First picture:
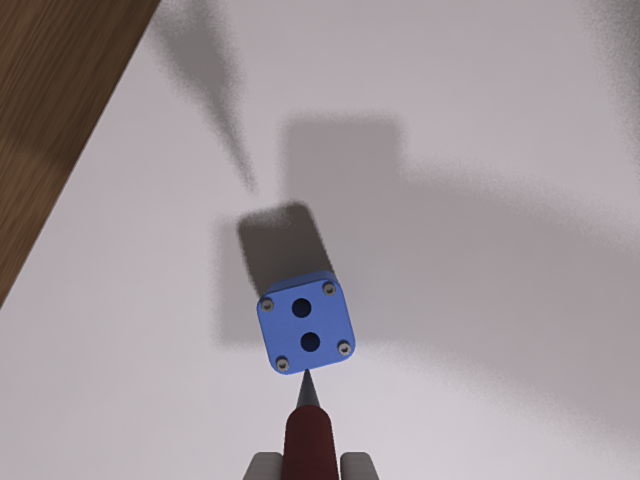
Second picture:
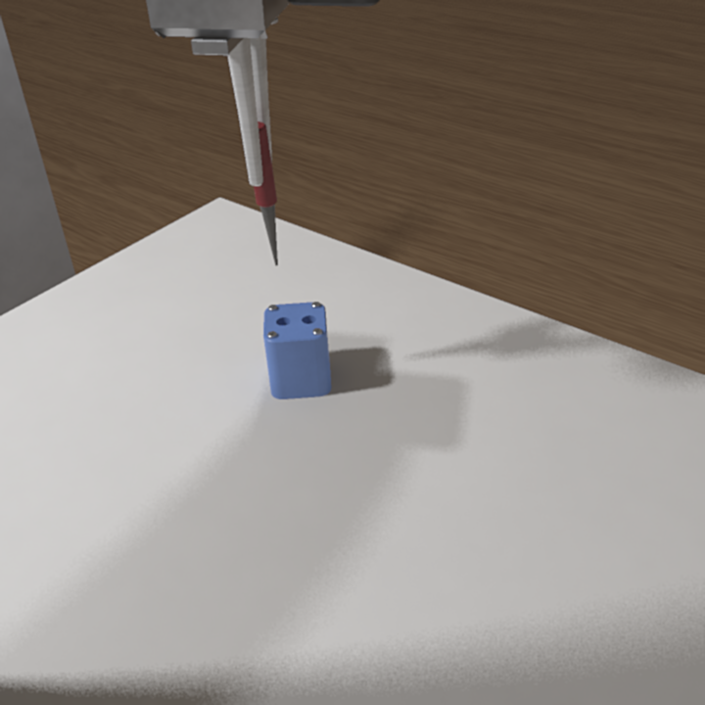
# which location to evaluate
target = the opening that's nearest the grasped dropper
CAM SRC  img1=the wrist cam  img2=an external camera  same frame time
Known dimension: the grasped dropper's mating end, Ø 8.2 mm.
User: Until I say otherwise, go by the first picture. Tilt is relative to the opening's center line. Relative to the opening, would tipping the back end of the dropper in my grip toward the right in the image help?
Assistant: No

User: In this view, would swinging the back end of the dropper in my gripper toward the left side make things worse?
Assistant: No

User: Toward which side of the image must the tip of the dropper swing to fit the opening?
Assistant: Right
